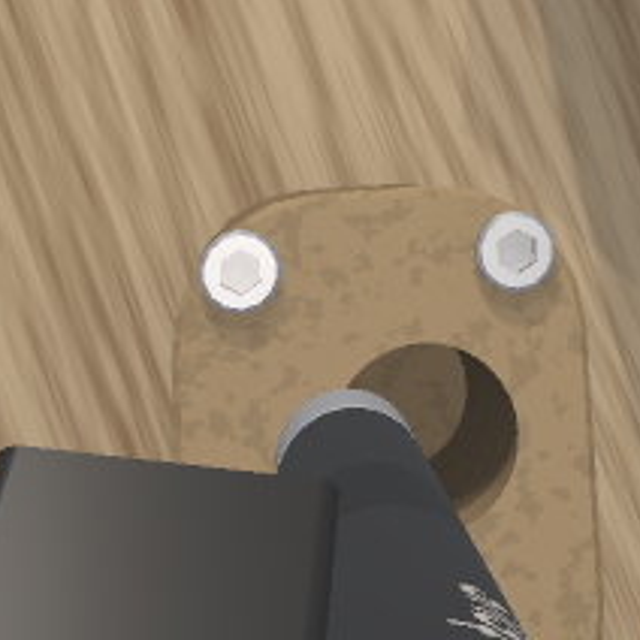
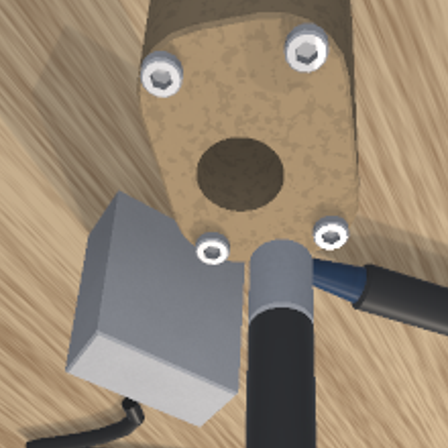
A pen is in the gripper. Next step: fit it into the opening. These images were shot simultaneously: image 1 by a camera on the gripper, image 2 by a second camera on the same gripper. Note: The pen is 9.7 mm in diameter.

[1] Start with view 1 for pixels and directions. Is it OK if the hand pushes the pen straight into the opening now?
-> No. Shift the pen 7 mm right. Then guide it straight in.
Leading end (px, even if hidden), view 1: [345, 459]
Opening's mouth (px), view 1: [424, 439]
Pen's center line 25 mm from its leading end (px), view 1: [358, 509]
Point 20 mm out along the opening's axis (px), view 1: [447, 471]
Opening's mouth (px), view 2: [240, 176]
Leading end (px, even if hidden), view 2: [280, 258]
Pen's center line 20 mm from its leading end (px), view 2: [280, 359]
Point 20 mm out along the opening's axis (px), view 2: [235, 263]
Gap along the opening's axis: 19 mm
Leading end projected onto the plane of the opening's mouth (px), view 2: [282, 176]
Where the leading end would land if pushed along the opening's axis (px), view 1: [333, 430]
